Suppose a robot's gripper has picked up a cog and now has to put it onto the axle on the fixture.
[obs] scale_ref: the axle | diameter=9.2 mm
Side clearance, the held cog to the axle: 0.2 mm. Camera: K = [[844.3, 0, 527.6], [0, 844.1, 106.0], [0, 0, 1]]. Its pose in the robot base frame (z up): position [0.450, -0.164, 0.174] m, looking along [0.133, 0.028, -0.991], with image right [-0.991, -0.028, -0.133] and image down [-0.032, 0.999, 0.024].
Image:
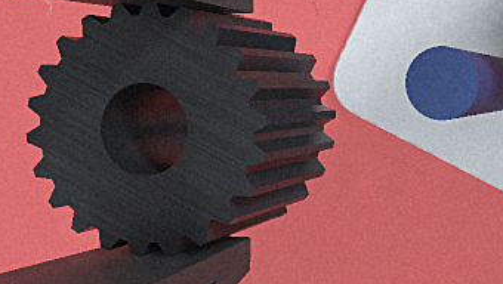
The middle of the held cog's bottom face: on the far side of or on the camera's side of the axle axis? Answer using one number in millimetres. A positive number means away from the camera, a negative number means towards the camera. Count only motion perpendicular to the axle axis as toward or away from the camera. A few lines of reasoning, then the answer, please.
Leading end at (234, 121), axle at (441, 83)
Gap along the axis ≈ 2.2 mm
Pushed straight on, it lands at (242, 120)
Its miss has a component of 200.7 px away from the camera
Scale that way ≈ 7.62 px/mm
Offset = 200.7 / 7.62 = 26.3 mm
Answer: 26.3

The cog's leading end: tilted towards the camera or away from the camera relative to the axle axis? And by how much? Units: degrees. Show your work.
Leading end at (234, 121)
10 mm back along its center line: (192, 125)
If it were straight, that would be at (192, 125)
The difference has a component of 0.0 px away from the camera
At about 8.23 px/mm, that's 0.0 / 8.23 = 0.0 mm
Its rear end leans asin(0.0 / 10) = 0° that way
Answer: 0°

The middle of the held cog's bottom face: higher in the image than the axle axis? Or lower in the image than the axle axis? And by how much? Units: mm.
Lower, 3.3 mm

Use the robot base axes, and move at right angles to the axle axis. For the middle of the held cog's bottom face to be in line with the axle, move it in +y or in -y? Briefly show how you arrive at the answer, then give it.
Move down in the image ≈ -3.3 mm, along [-0.08, 1.00, 0.00]
Move away from the camera ≈ -26.3 mm, along [1.00, 0.08, 0.00]
y: -3.3 × 1.0 + -26.3 × 0.08 = -5.4 mm
Answer: -y

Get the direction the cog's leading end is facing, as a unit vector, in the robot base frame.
[0.00, 0.00, -1.00]

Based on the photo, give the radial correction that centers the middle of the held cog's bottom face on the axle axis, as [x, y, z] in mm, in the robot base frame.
[-25.9, -5.5, 0.0]

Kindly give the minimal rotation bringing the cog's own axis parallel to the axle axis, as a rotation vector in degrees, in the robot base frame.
[0, 0, 0]
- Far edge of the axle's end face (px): (405, 85)
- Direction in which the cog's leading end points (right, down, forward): [0.13, -0.02, 0.99]
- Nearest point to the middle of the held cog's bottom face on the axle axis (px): (437, 83)
